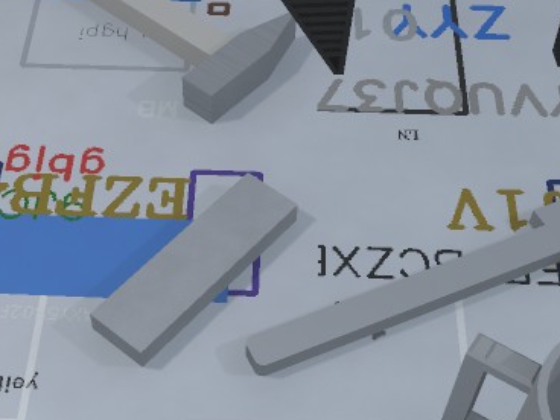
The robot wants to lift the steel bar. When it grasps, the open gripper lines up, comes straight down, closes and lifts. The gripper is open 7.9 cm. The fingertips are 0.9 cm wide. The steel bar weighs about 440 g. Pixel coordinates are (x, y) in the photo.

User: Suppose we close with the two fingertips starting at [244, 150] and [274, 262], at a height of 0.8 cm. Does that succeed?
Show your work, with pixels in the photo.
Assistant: Way in: clear.
The fingers overlap it by 0.6 cm from their tips.
They meet a corner or a slope.
That's too steep for friction to hold.
Answer: No
